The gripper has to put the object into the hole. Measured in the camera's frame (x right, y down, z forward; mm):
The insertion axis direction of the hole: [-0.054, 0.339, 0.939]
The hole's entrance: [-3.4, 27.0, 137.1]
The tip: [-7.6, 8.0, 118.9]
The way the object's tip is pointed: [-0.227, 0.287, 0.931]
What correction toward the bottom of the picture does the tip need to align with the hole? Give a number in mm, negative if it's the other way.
12

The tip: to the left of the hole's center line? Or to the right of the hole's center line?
Left

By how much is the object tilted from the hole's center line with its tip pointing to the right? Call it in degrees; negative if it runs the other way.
-10

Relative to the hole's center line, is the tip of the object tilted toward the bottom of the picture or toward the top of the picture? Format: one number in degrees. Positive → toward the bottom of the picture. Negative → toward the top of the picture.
-3
